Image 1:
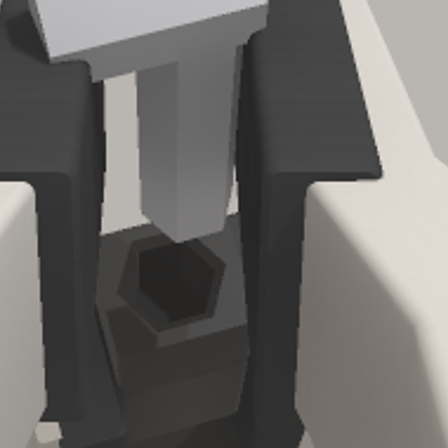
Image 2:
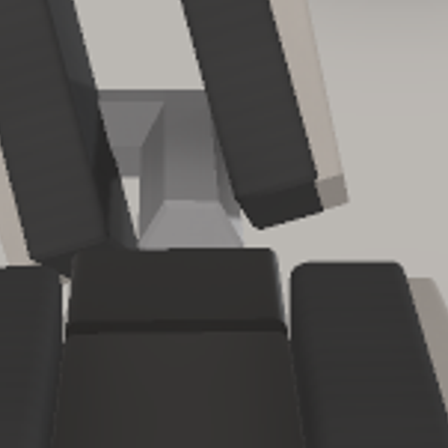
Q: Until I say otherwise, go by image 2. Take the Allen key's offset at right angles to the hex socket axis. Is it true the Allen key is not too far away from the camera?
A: No
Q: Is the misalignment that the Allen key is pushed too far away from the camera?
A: Yes
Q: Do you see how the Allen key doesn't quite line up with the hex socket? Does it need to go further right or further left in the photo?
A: It needs to go further left.
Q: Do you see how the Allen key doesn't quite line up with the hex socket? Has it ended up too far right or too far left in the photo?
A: It's ended up too far right.
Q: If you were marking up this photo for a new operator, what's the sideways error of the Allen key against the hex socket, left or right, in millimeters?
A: Right, 1.4 mm
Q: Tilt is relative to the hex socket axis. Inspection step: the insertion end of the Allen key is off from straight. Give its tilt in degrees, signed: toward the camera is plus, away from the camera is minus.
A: 3°
